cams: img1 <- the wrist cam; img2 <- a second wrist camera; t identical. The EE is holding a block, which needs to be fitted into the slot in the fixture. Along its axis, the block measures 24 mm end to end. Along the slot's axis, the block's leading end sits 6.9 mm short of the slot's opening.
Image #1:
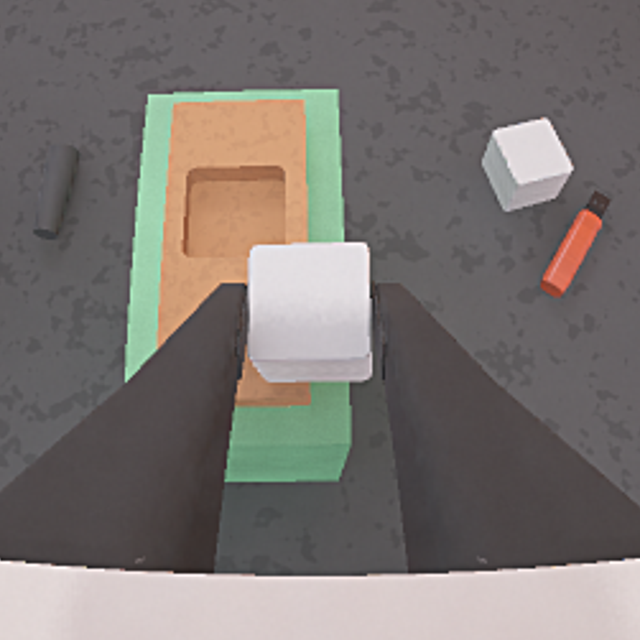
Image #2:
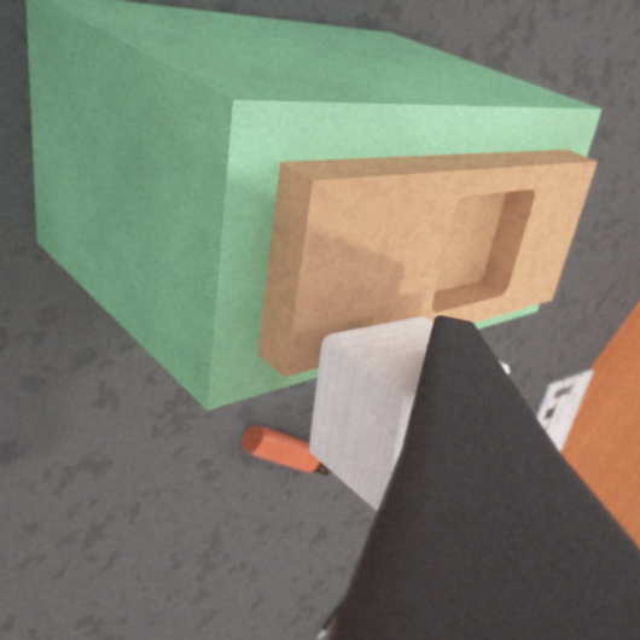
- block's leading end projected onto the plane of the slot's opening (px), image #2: (346, 366)
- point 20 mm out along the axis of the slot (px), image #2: (552, 287)
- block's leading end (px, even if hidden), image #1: (316, 328)
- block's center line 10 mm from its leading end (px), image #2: (399, 405)
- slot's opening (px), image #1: (234, 210)
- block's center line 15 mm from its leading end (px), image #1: (312, 312)
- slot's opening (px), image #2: (484, 250)
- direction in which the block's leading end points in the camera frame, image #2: [-0.67, -0.41, 0.62]
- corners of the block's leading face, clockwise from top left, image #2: (322, 336), (424, 316), (405, 422), (309, 452)
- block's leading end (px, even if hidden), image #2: (368, 383)
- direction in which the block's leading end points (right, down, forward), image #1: [0.08, 0.30, 0.95]
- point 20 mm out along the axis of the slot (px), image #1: (227, 174)
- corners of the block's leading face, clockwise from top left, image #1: (266, 280), (367, 278), (370, 378), (264, 380)

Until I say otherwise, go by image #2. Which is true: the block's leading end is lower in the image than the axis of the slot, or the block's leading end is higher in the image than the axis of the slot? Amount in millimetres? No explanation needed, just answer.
lower, 37.8 mm

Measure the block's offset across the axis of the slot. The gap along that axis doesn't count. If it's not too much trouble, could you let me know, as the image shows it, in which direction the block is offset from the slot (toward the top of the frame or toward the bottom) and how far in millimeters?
Toward the bottom of the frame, 37.8 mm

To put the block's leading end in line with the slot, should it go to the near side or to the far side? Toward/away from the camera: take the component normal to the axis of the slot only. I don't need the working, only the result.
far side

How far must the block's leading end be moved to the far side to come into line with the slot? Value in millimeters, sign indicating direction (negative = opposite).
+19.9

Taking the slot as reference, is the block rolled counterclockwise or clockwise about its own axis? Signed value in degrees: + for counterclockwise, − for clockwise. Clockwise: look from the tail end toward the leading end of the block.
-1
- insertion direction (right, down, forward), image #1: [0.00, 0.35, 0.94]

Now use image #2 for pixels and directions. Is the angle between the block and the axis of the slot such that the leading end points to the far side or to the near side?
far side
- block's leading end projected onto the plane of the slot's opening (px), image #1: (316, 337)

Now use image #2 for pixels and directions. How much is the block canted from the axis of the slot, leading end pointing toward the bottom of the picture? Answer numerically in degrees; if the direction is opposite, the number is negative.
+2

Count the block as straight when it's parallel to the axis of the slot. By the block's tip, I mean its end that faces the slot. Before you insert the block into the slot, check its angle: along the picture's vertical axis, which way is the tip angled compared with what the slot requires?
Down
